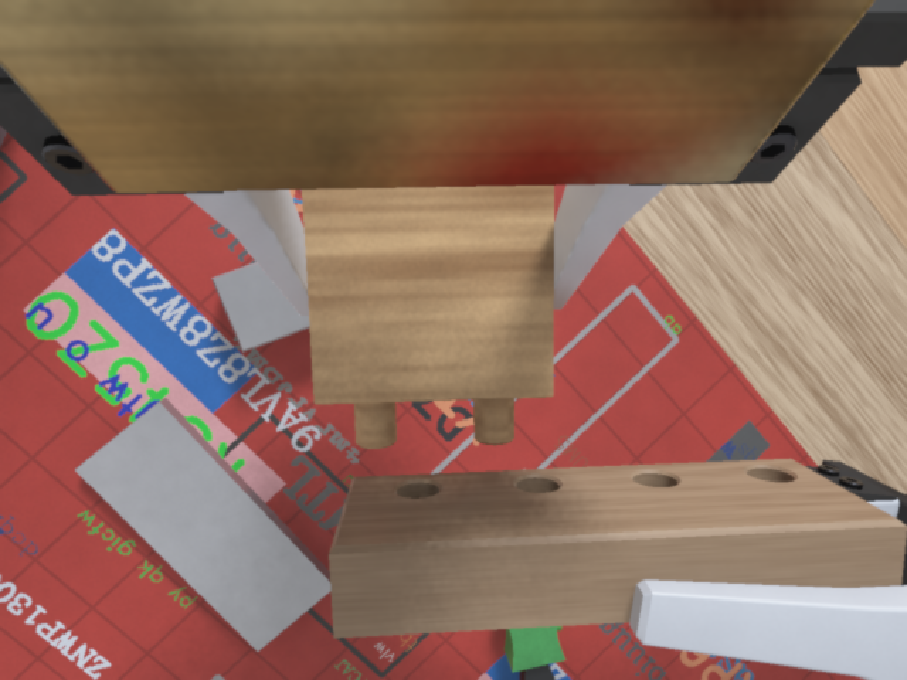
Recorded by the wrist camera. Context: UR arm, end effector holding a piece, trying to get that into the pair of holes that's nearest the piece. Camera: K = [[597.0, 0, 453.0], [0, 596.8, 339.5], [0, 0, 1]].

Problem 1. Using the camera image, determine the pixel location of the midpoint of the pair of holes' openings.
(478,485)
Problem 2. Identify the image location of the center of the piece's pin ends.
(435,441)
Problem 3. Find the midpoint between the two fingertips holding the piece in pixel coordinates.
(431,293)
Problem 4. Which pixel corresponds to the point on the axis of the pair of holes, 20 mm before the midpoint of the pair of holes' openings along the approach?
(476,390)
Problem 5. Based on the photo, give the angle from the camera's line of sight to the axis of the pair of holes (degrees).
68
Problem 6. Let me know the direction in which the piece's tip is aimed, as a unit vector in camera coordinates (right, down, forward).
[0.02, 0.99, 0.15]
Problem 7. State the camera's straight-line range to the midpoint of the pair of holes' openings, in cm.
12.6 cm
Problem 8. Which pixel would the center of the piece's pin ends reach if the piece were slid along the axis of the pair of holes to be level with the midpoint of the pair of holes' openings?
(436,479)
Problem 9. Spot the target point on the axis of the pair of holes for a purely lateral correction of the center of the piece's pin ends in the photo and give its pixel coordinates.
(477,446)
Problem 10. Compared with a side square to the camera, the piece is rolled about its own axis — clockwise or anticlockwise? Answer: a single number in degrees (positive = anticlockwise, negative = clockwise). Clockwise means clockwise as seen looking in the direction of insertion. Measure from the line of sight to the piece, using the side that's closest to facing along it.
0
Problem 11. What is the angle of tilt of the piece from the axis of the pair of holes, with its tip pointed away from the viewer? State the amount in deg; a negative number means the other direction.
0
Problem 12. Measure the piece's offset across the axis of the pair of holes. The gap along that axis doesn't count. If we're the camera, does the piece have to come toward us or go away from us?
toward us
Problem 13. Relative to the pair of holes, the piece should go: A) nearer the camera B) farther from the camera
A
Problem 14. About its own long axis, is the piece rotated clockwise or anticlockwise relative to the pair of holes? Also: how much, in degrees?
1° clockwise
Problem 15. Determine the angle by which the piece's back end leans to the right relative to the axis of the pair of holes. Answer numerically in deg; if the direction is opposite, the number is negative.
0
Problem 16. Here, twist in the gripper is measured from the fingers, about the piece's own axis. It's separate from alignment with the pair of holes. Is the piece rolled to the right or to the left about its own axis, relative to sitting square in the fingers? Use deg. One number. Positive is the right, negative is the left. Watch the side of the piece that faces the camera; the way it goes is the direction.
0
